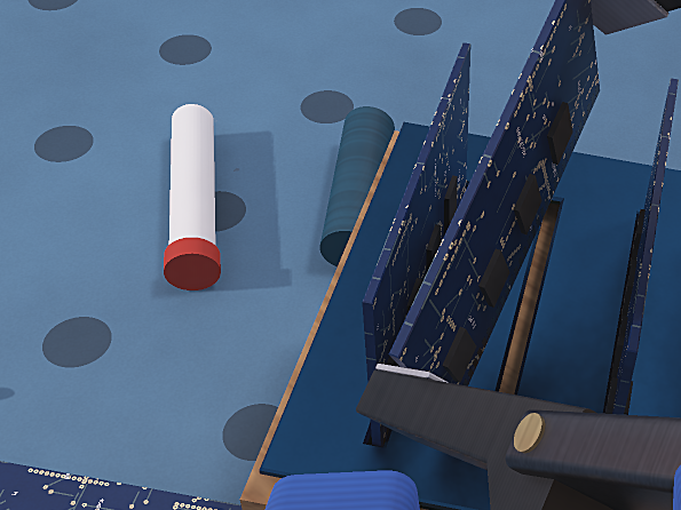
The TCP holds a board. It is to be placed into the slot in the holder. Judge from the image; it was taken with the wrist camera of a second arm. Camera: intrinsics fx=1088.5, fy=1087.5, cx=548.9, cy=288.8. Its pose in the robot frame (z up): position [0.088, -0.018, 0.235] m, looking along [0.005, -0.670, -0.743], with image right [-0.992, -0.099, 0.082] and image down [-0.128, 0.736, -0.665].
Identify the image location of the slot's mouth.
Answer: (524, 317)
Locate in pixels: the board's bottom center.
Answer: (526, 246)
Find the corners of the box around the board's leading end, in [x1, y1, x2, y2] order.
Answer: [448, 94, 597, 411]
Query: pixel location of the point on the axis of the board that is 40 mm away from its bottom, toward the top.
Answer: (494, 152)
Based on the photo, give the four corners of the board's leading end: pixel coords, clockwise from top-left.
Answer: (589, 94), (597, 96), (456, 411), (448, 408)
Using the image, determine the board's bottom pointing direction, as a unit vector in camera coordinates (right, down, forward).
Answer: [0.09, 0.30, 0.95]
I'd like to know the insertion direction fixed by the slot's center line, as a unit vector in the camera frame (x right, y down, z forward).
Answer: [-0.08, 0.66, 0.74]
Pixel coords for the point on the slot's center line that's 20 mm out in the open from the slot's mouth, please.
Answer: (532, 245)
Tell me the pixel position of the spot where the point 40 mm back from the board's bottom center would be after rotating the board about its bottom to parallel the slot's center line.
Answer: (543, 65)
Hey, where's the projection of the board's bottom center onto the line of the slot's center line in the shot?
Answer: (531, 250)
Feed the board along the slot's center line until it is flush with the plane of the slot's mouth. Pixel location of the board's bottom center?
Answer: (519, 312)
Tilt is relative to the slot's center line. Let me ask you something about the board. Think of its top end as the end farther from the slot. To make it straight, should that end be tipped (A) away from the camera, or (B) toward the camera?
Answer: A
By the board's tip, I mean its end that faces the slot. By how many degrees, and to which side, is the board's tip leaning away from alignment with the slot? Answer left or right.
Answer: 8.3 degrees, right
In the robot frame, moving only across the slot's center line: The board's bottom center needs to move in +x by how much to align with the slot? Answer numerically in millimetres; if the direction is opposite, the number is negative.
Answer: -1.1
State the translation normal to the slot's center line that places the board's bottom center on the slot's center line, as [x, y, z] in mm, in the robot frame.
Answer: [-1.1, 0.9, 0.0]
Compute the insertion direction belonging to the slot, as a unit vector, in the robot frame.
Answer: [0.00, 0.00, -1.00]
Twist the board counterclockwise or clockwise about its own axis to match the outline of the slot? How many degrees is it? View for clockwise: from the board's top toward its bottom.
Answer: counterclockwise, 13.3 degrees
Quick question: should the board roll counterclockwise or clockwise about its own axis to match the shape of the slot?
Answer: counterclockwise
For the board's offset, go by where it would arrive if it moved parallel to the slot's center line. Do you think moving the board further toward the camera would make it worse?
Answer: No
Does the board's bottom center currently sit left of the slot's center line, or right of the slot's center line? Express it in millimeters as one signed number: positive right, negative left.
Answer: -1.1
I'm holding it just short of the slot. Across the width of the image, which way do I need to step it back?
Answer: To the right.
